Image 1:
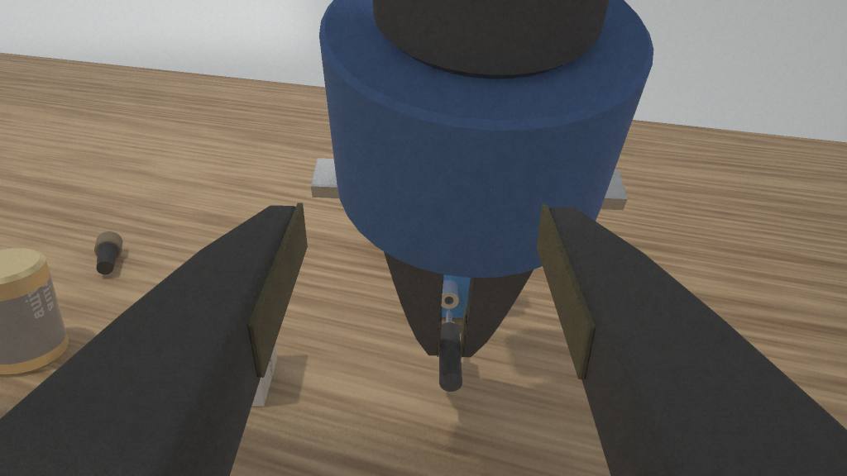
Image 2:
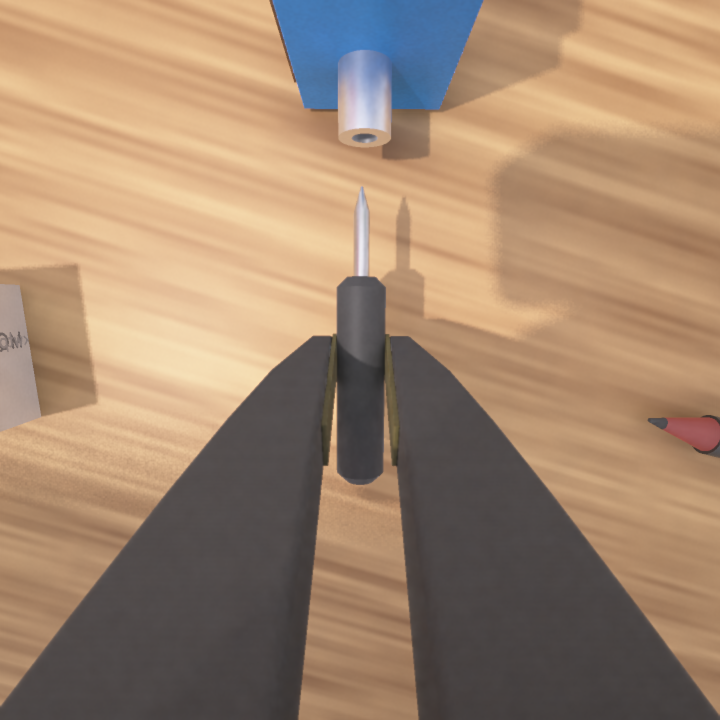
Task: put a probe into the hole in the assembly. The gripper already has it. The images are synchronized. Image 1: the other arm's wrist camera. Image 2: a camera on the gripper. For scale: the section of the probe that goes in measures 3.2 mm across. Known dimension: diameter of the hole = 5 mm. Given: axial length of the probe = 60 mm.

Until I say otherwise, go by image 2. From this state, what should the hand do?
It's lined up and straight, so push it straight in.
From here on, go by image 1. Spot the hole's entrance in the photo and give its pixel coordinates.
[449, 300]
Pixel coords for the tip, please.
[448, 309]
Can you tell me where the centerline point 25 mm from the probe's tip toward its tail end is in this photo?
[449, 337]
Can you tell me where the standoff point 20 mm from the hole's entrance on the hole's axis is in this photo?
[449, 322]
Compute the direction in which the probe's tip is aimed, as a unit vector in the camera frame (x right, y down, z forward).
[0.02, -0.43, 0.90]
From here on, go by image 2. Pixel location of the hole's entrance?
[364, 138]
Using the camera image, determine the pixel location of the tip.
[362, 186]
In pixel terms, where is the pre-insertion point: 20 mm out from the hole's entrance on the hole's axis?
[364, 244]
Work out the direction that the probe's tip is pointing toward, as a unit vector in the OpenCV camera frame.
[0.01, -0.99, -0.13]
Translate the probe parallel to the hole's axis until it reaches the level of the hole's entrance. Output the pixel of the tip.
[362, 137]
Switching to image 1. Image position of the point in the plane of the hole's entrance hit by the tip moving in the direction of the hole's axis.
[448, 299]
